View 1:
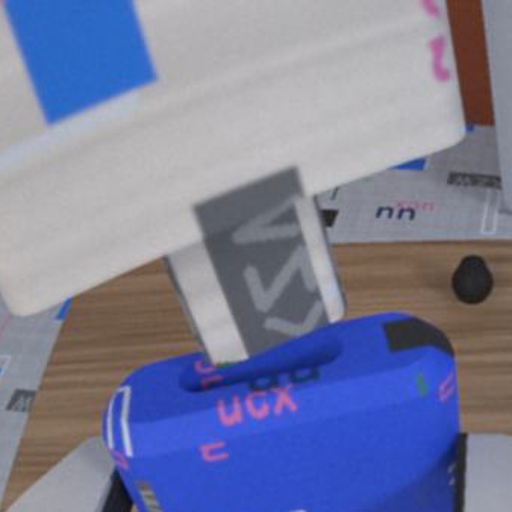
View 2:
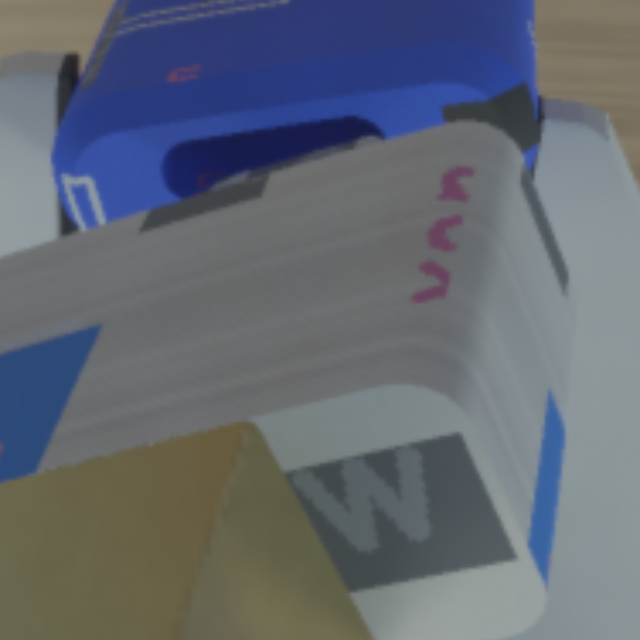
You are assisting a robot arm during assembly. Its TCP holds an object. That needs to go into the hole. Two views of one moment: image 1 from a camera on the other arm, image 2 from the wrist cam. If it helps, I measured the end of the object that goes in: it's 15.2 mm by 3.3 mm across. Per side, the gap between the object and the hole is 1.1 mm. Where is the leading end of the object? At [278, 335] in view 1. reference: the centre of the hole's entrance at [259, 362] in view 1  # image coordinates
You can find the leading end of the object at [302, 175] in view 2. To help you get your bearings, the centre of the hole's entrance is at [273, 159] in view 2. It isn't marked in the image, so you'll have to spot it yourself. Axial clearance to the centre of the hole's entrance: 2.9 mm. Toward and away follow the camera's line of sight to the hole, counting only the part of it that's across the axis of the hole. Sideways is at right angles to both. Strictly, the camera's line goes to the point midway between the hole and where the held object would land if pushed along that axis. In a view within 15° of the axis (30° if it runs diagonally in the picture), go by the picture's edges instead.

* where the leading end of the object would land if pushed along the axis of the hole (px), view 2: [305, 156]
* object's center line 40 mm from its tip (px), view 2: [171, 535]

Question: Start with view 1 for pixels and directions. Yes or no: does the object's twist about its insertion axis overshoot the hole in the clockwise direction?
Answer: No

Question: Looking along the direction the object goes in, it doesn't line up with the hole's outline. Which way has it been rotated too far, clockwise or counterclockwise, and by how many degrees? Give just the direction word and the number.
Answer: counterclockwise 11
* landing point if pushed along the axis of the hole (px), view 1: [283, 358]
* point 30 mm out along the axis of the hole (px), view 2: [223, 397]
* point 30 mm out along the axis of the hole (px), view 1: [193, 76]

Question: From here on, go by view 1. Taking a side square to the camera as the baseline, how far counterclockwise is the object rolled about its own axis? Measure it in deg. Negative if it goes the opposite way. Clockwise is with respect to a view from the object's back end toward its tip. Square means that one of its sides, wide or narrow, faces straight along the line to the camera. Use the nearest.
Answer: 4
